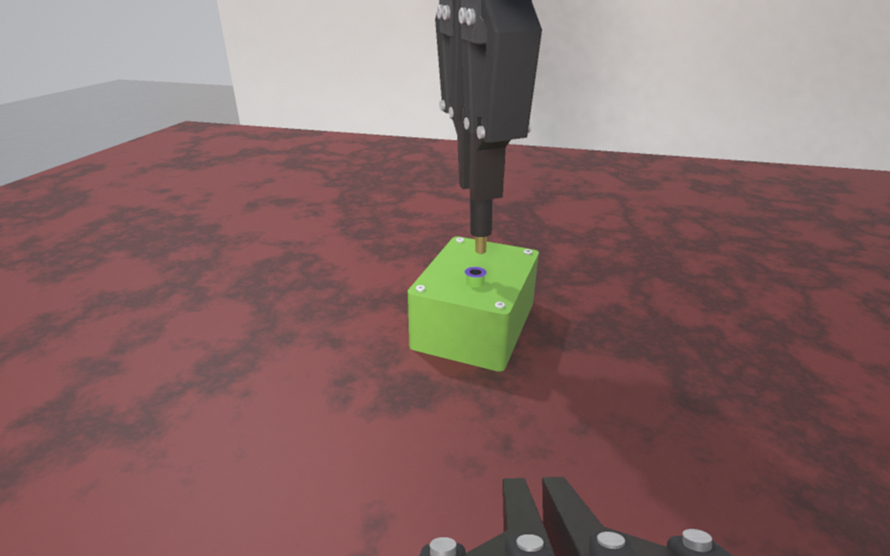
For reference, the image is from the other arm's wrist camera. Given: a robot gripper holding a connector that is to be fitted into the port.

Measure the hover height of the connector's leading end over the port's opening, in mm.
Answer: 7

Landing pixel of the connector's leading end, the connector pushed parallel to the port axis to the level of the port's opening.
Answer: [480, 265]

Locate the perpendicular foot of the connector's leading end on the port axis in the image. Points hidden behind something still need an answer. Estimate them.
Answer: [476, 258]

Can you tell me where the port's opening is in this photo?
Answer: [475, 272]

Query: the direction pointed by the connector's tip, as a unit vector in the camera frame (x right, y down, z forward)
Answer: [0.03, 0.86, 0.51]

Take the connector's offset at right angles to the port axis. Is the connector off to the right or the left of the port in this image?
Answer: The right

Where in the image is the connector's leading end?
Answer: [480, 252]

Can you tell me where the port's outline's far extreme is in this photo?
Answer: [475, 269]

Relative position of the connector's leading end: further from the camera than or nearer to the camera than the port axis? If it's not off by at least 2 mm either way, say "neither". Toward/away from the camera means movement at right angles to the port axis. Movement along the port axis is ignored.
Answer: Further

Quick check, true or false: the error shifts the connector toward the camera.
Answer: False

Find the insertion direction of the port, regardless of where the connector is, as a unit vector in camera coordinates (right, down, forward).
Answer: [-0.01, 0.86, 0.50]

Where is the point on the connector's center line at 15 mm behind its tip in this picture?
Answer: [481, 224]
